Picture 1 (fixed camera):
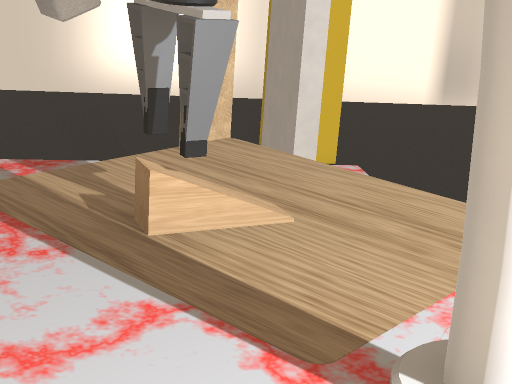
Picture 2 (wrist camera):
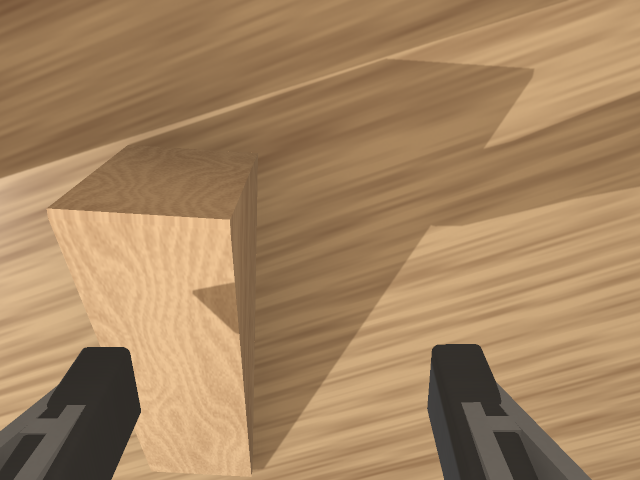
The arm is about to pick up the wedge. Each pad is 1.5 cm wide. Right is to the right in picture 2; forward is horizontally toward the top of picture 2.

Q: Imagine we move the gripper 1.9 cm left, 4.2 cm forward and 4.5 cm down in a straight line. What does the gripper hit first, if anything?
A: The wedge
